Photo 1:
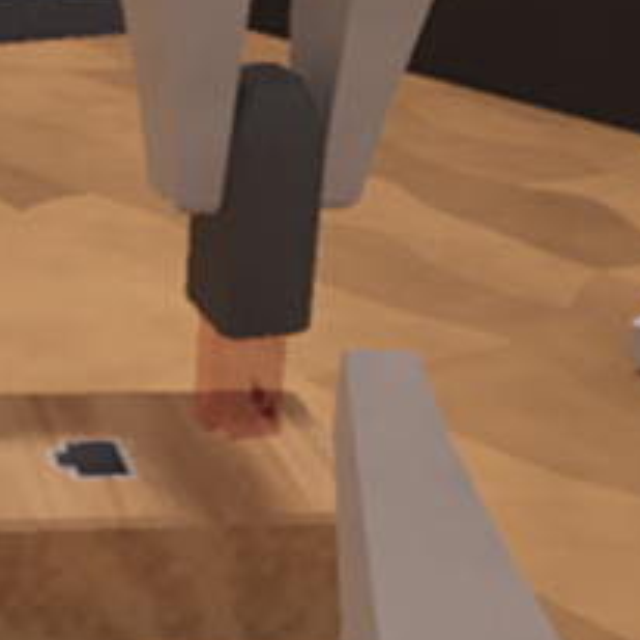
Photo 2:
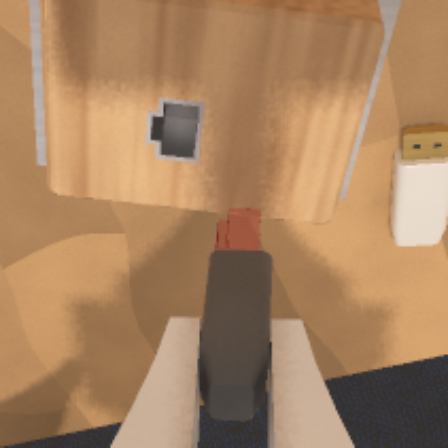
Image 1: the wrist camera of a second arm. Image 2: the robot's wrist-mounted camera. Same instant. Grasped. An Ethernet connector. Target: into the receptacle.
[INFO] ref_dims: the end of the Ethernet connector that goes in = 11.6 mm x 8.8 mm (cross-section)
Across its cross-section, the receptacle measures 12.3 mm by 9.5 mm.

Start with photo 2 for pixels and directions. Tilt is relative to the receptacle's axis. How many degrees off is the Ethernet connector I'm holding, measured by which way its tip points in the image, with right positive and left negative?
2°
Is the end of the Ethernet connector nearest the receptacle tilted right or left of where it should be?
right
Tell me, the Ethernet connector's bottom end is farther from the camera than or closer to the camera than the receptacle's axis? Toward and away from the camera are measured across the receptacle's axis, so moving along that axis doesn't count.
farther
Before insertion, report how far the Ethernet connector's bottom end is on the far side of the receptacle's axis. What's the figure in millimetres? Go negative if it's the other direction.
+15.4
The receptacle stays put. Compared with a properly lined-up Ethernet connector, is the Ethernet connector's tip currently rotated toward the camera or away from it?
The tip is rotated 3° toward the camera.
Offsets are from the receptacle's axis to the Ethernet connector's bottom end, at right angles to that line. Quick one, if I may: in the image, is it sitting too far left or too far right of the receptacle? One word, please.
right
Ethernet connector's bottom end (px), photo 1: (238, 420)
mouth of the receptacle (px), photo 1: (96, 458)
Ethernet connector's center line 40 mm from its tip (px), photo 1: (260, 123)
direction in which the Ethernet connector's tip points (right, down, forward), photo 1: [-0.02, 0.89, 0.46]
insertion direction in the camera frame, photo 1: [-0.05, 0.91, 0.40]
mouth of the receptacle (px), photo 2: (179, 131)
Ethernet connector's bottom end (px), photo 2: (244, 229)
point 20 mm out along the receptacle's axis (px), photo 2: (173, 188)
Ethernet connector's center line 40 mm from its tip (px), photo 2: (233, 376)
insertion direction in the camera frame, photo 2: [0.04, -0.75, 0.66]
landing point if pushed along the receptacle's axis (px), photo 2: (244, 196)
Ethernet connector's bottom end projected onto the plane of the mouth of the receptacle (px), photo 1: (231, 498)
